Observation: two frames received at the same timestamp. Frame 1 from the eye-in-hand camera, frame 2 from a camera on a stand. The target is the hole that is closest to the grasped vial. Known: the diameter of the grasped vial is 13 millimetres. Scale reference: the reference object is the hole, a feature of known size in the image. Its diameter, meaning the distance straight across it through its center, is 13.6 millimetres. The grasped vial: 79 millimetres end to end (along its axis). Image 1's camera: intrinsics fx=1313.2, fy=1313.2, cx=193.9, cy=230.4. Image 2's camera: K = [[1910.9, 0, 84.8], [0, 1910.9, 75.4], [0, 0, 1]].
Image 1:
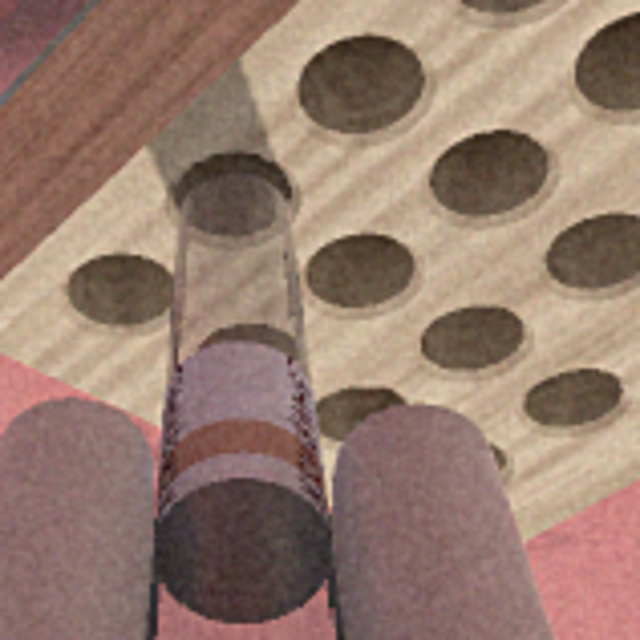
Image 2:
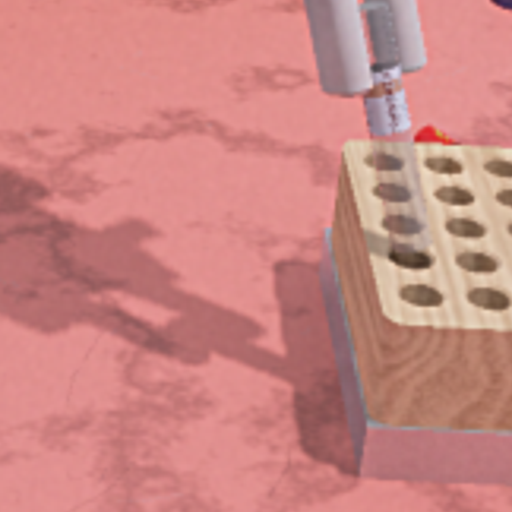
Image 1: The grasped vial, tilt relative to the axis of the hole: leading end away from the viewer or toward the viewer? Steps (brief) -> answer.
If it were straight, the grasped vial would be seen about 45° from end-on
It's seen about 24° from end-on
Its back end leans 45 - 24 = 21° toward the viewer, so its leading end points away from the viewer
So: away

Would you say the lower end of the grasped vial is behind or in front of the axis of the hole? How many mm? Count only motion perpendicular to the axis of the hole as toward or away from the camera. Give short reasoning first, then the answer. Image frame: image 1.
Image 1: leading end at (234, 222), hole at (233, 202)
Image 2: leading end at (412, 247), hole at (411, 256)
Let g be the gap along the axis, d the offset away from image 1's camera, and s the offset to the right in image 1
s ≈ 0.0 mm
In image 1 it looks 2.2 mm out along the axis: 0.7 g + 0.71 d = 2.2
In image 2 it looks 2.8 mm out along the axis: 0.86 g - 0.27 d + 0.43 s = 2.8
Solving: g = 3.2 mm, d = -0.1 mm
So: 0.1 mm in front

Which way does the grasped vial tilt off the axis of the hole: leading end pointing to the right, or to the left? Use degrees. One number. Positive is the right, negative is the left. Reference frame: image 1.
1

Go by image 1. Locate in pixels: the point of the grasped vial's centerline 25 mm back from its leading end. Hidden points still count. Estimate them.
(237, 327)

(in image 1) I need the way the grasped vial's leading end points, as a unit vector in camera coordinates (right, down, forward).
[0.02, -0.41, 0.91]

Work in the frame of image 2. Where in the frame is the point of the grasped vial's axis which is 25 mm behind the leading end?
(398, 172)

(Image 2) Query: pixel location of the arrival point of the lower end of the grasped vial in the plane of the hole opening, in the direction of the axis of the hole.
(411, 256)

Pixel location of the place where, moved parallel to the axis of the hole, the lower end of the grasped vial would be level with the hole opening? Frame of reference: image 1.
(233, 202)
